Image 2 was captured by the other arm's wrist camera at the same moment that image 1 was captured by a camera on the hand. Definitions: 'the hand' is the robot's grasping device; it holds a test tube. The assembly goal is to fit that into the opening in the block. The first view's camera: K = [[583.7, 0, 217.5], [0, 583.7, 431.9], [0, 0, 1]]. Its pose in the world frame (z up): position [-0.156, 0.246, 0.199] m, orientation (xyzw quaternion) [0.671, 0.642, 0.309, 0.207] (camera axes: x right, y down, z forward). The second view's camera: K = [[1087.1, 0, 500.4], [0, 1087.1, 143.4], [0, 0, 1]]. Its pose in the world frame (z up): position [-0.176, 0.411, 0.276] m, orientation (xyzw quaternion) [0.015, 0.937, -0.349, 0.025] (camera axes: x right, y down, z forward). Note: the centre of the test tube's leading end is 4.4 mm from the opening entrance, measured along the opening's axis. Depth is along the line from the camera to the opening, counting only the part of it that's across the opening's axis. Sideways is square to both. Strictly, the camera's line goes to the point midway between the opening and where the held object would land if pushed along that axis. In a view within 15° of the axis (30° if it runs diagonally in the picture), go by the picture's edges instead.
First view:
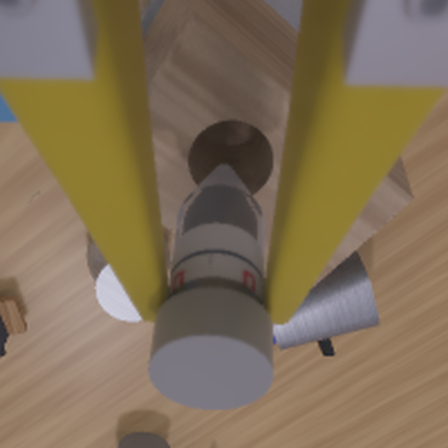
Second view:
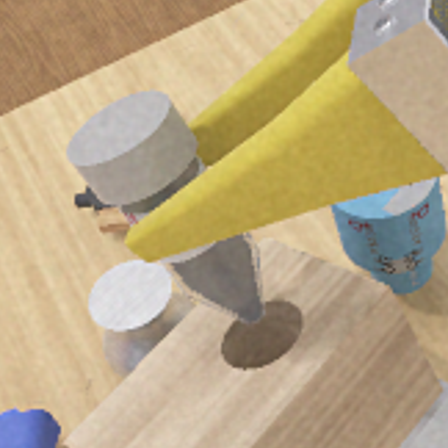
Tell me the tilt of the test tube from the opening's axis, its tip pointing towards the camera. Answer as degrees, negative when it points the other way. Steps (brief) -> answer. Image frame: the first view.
If it were straight, the test tube would be seen about 32° from end-on
It's seen about 35° from end-on
Its rear end leans 35 - 32 = 3° away from the camera, so its tip points towards the camera
Answer: 3
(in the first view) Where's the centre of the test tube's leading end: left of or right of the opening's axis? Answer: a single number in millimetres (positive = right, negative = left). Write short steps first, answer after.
Tip at (223, 173), opening at (230, 163)
Gap along the axis ≈ 4.4 mm
Pushed straight in, it lands at (223, 163)
Its miss has a component of 7.1 px left
Scale that way ≈ 4.04 px/mm
Offset = 7.1 / 4.04 = 1.8 mm
Answer: -1.8
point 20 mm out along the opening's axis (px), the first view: (231, 212)
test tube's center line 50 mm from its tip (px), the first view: (213, 331)
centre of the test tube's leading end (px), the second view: (255, 316)
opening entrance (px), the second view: (262, 334)
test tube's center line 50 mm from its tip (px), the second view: (146, 165)
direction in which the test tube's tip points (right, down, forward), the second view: [0.34, 0.74, 0.58]
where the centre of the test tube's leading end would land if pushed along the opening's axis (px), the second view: (263, 328)
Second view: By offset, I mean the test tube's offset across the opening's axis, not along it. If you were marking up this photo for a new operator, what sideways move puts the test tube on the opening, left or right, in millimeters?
Left, 0.9 mm
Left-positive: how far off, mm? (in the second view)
-0.9 mm
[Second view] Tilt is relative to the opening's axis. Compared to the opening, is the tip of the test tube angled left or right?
Right.
